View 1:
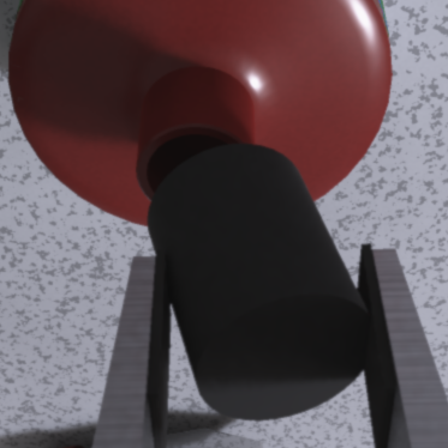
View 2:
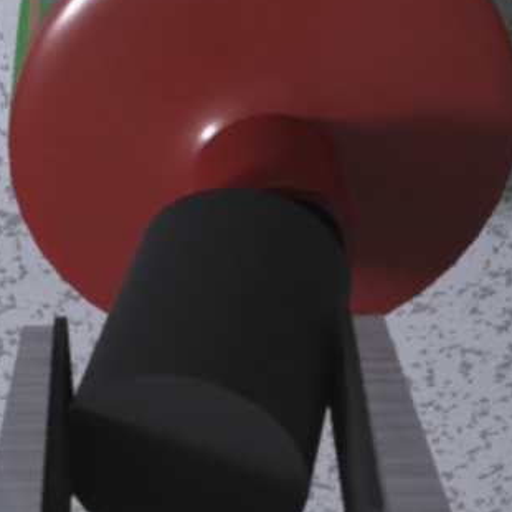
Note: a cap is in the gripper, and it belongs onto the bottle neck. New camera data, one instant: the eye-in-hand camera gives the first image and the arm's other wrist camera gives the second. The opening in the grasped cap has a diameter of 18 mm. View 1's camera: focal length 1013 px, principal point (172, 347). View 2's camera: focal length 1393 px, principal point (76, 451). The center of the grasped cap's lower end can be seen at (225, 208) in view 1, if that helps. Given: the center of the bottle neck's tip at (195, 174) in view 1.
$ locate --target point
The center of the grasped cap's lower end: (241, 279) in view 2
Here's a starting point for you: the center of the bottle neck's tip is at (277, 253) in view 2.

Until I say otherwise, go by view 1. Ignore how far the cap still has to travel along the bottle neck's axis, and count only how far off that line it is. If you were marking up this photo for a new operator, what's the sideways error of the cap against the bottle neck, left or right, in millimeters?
Right, 4.1 mm

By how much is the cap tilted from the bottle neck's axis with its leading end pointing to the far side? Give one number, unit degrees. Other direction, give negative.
1

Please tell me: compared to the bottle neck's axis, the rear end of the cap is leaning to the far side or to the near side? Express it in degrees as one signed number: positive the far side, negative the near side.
-1

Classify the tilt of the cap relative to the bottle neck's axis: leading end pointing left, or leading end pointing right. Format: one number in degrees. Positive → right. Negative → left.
-15

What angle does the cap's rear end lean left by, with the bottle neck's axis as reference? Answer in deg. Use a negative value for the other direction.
-15

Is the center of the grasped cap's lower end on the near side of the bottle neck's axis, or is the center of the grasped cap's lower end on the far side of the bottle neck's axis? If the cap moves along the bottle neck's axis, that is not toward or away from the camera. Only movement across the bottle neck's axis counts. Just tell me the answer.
Far side

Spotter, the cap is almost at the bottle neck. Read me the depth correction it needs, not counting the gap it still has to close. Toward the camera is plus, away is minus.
+1.0 mm

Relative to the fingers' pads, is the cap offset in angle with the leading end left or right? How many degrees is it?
14° left
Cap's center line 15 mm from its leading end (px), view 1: (257, 287)
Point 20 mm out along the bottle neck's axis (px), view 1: (192, 280)
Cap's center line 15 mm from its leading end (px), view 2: (210, 379)
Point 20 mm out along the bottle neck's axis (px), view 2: (297, 383)
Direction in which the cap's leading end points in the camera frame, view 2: [0.27, -0.67, 0.69]
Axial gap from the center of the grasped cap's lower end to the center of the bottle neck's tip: 5.8 mm
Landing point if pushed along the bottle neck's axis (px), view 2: (237, 244)
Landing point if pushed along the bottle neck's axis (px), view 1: (225, 180)
